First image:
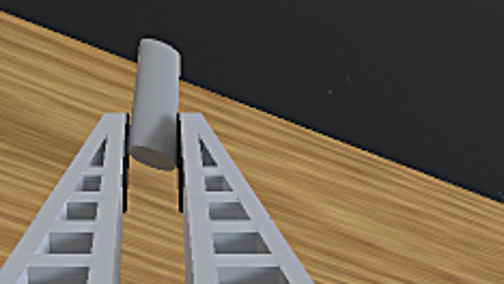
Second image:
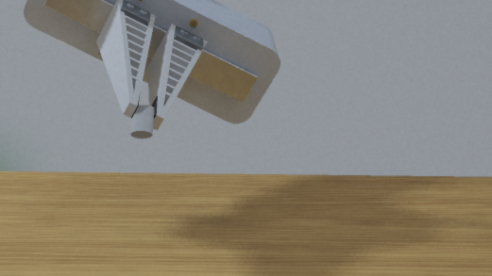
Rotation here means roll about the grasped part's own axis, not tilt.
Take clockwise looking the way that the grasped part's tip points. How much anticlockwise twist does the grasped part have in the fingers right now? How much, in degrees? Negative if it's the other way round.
-25.5
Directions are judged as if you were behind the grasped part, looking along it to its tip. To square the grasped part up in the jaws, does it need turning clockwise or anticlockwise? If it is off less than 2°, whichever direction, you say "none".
Anticlockwise
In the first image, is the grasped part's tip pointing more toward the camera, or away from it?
Away
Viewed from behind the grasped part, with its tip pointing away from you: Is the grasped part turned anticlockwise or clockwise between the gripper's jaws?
Clockwise
